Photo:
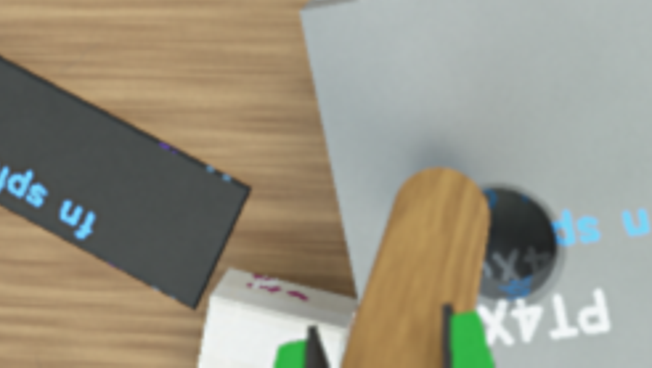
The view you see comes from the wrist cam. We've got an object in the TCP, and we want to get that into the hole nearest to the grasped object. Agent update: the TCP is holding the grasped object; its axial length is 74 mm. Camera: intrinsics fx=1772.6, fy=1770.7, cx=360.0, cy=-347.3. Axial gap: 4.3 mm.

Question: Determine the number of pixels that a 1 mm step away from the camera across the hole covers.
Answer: 9.2
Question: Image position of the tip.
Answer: [440, 215]
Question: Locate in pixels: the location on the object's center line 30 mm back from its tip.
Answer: [413, 327]
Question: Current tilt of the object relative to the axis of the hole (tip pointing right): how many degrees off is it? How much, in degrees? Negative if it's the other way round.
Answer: -2
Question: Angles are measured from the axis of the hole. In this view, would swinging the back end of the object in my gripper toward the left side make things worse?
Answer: No
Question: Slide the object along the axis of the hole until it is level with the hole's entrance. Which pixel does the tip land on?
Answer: [445, 202]
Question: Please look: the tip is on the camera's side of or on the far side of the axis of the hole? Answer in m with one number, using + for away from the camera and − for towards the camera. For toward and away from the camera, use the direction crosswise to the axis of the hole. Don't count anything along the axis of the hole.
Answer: -0.0026
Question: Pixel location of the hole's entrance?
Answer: [500, 247]
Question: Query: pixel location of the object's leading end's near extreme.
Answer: [454, 170]
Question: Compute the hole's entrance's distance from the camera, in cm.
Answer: 19.8 cm
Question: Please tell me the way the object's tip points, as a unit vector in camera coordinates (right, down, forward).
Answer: [0.12, -0.01, 0.99]
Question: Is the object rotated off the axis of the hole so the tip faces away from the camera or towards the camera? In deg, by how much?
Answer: away, 1 deg
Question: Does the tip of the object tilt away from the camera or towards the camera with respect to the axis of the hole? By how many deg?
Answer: away, 1 deg
